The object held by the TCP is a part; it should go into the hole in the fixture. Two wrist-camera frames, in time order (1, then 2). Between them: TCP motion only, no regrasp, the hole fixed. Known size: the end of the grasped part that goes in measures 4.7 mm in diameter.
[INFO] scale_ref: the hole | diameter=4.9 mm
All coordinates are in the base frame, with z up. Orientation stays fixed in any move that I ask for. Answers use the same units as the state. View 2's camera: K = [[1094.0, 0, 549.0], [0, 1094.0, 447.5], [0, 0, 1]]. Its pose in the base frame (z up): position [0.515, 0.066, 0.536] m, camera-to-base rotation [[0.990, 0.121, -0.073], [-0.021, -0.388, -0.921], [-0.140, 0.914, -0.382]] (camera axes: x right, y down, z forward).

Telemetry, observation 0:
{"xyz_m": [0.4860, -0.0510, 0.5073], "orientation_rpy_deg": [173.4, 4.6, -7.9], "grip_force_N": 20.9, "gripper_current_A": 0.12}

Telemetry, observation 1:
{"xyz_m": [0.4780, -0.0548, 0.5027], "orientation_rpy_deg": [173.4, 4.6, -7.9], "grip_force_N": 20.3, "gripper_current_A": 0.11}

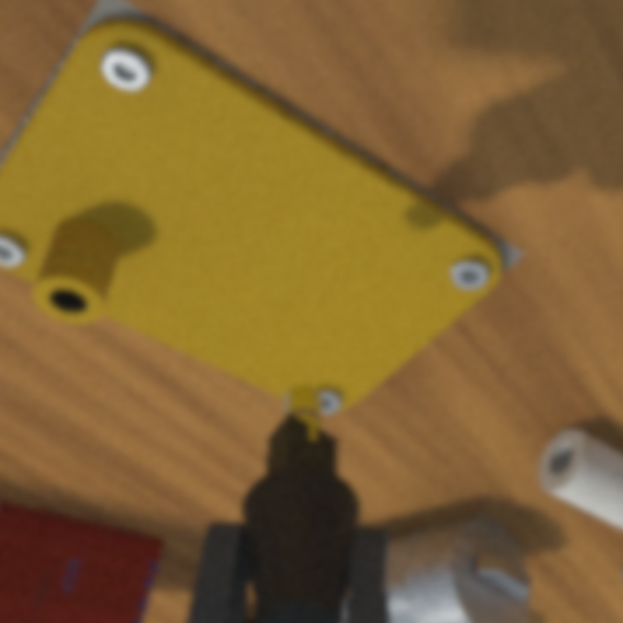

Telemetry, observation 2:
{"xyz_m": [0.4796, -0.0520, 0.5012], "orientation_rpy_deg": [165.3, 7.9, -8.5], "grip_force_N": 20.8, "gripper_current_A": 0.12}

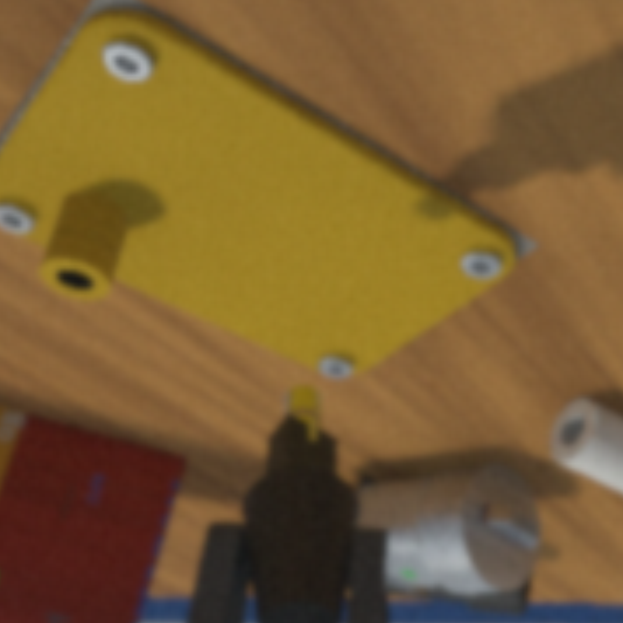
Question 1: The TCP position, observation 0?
[0.4860, -0.0510, 0.5073]
